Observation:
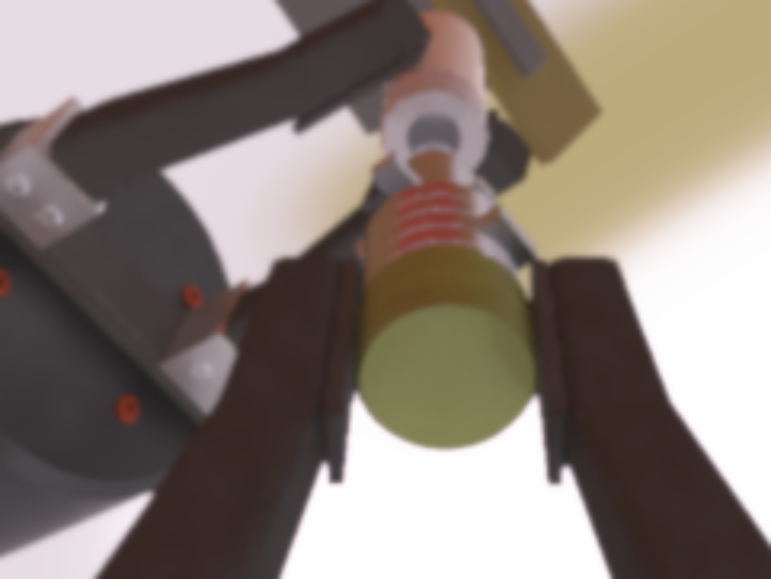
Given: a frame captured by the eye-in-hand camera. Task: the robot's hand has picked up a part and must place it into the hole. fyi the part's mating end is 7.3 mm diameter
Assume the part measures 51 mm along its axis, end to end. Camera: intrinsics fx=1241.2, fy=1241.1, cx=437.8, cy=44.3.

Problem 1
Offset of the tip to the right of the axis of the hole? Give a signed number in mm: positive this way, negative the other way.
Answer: 0.0
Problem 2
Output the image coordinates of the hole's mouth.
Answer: (433, 138)
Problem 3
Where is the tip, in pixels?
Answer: (433, 164)
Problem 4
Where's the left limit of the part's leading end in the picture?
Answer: (407, 164)
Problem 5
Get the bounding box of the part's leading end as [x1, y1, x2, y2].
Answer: [407, 141, 458, 187]
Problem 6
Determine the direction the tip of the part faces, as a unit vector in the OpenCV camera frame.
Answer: [-0.03, -0.35, 0.93]
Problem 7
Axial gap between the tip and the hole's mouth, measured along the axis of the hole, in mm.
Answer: 9.0 mm
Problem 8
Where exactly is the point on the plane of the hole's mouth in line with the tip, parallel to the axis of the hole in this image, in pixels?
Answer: (433, 138)
